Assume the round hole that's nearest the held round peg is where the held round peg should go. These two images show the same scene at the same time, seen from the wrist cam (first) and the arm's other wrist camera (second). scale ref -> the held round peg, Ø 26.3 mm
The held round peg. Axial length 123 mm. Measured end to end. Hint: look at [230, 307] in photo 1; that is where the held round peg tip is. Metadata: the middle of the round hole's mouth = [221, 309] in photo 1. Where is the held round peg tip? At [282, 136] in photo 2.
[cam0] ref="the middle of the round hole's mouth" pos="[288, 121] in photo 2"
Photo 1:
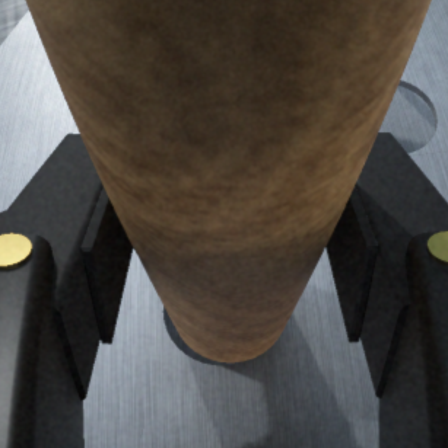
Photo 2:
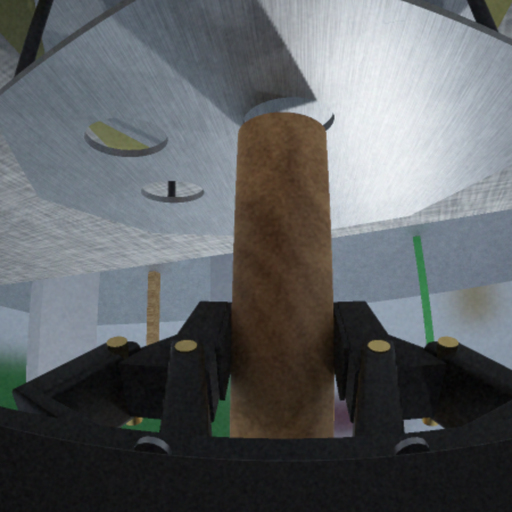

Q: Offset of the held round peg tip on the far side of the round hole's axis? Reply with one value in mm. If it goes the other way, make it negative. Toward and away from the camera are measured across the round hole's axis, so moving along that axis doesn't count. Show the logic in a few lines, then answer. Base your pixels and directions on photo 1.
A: Photo 1: tip at [230, 307], round hole at [221, 309]
Photo 2: tip at [282, 136], round hole at [288, 121]
Let g be the gap along the axis, d the offset away from photo 1's camera, and s the offset to the right in photo 1
s ≈ 2.1 mm
In photo 1 it looks 0.0 mm out along the axis: 0.27 g + 0.96 d - 0.03 s = 0.0
In photo 2 it looks 4.1 mm out along the axis: 0.87 g + 0.48 d + 0.09 s = 4.1
Solving: g = 5.3 mm, d = -1.4 mm
Answer: -1.4
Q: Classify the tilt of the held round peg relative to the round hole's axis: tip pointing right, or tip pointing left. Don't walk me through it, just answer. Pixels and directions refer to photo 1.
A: left
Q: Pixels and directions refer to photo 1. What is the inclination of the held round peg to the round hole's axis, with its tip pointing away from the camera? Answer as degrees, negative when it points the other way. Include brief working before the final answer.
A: If it were straight, the held round peg would be seen about 16° from end-on
It's seen about 13° from end-on
Its back end leans 16 - 13 = 3° toward the camera, so its tip points away from the camera
Answer: 3
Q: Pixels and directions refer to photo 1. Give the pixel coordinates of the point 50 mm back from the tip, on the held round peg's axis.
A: [229, 231]
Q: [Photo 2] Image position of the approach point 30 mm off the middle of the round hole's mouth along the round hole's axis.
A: [295, 216]
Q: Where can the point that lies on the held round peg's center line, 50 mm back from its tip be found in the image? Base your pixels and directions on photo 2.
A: [282, 307]
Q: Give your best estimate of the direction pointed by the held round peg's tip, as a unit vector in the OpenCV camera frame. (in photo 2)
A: [0.01, -0.95, 0.30]
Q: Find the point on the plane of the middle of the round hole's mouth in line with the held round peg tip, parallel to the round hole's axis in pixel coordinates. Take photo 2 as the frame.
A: [281, 120]
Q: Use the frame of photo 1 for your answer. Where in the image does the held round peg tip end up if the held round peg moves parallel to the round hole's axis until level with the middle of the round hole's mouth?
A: [231, 312]
